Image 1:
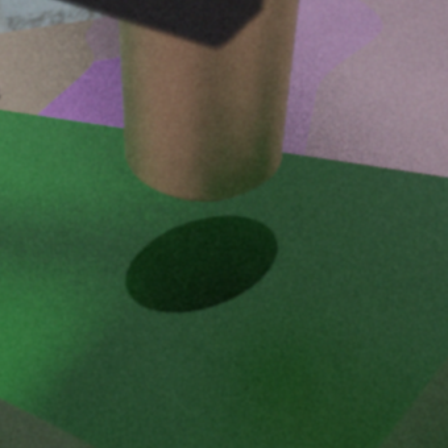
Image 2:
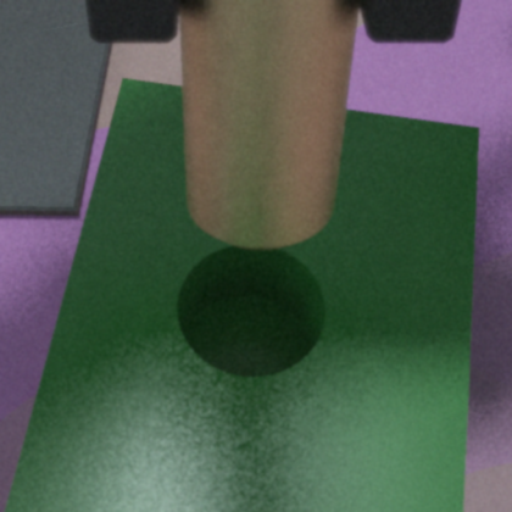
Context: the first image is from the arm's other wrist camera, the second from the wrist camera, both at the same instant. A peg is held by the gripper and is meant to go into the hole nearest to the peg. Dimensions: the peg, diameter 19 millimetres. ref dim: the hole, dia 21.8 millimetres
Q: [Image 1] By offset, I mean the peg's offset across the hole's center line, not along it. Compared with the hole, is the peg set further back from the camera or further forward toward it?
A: Further forward

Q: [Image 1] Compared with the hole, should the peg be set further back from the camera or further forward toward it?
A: Further back

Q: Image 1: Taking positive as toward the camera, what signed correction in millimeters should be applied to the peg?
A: -4.0 mm

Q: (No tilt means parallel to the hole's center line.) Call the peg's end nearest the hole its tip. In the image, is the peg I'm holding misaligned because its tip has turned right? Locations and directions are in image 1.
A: No

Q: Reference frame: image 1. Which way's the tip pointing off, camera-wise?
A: Away from the camera.

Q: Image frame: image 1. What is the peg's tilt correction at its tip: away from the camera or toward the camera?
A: The tip needs 11.5° toward the camera.

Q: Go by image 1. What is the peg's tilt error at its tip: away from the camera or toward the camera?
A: The tip is off by 11.5° away from the camera.

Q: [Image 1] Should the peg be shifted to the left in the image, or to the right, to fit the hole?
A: It should be shifted to the left.
